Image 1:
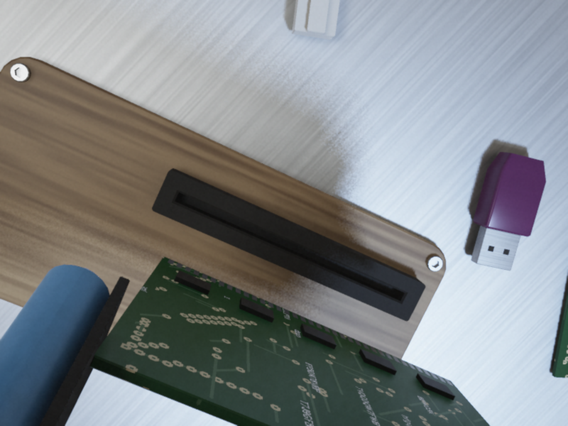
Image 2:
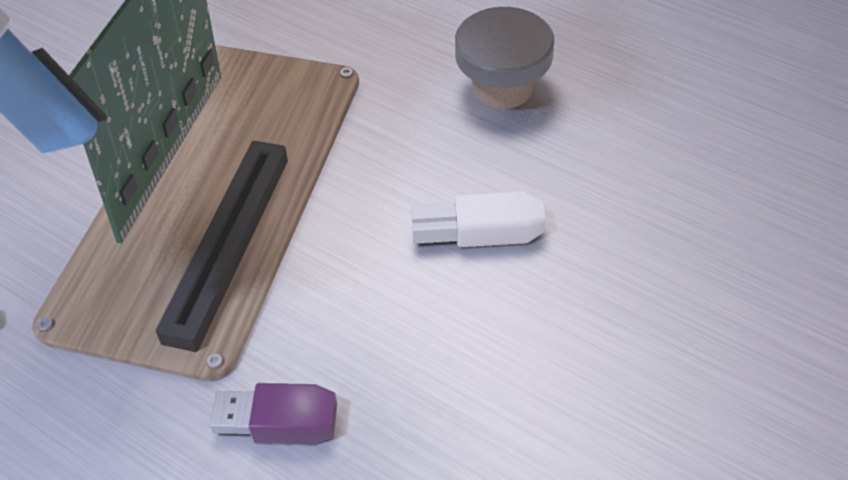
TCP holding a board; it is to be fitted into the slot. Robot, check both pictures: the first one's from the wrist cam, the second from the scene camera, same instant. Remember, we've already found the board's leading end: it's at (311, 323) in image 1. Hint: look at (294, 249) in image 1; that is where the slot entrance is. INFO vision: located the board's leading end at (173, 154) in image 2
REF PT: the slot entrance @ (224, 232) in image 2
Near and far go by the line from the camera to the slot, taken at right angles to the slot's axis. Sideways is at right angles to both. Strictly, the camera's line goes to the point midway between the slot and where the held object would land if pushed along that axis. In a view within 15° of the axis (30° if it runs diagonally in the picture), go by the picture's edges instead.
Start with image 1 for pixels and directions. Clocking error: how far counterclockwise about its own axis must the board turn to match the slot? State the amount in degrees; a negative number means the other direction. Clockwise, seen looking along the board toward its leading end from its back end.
0.0

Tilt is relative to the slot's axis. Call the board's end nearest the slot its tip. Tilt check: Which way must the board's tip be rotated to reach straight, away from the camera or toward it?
The tip must be rotated 2.4° toward the camera.

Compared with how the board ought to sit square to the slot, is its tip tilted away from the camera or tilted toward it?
Away from the camera

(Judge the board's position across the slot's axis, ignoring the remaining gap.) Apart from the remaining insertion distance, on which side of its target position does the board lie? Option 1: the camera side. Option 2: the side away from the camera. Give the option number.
2

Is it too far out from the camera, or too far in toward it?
Too far out from the camera, 7.8 mm.

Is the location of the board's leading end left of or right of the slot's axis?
Left

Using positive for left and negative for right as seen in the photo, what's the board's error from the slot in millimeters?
+4.3 mm
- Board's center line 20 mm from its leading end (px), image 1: (323, 356)
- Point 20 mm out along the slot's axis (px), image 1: (303, 266)
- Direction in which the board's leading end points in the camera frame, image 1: [-0.09, -0.12, 0.99]
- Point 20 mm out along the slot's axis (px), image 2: (213, 192)
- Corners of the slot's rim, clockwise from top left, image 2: (260, 152), (267, 154), (184, 323), (176, 321)
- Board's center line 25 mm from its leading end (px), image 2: (157, 91)
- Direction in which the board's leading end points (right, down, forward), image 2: [0.00, 0.66, 0.75]
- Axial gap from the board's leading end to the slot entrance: 38.5 mm
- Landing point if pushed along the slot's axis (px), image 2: (198, 235)
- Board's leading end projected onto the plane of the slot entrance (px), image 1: (292, 278)

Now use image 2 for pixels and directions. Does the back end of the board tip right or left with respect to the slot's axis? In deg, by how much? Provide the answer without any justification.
2.2° right

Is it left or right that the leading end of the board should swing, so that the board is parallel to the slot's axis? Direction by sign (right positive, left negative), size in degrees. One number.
2.2

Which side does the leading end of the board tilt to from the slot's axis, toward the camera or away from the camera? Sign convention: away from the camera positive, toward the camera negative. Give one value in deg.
-1.2

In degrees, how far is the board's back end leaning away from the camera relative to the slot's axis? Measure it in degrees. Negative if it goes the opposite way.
1.2
